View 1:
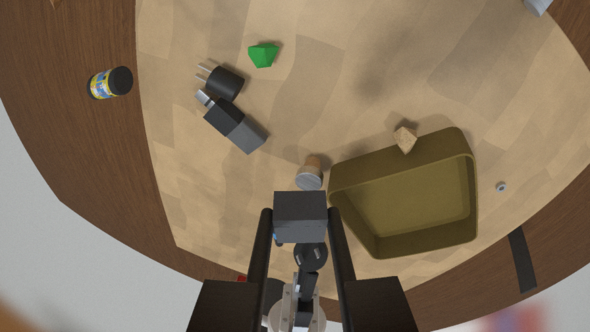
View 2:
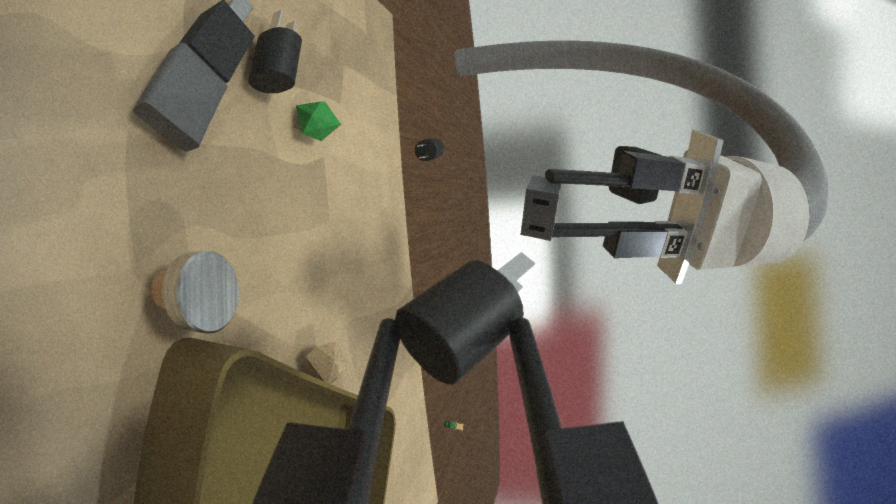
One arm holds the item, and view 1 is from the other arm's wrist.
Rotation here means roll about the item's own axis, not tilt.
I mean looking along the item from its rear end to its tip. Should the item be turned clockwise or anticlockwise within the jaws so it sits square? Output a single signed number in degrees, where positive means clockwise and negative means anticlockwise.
-15
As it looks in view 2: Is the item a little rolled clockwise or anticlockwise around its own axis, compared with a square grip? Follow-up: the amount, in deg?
clockwise, 15°
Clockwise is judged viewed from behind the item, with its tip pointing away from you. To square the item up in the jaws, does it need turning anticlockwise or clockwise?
anticlockwise
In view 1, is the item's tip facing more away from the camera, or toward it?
toward
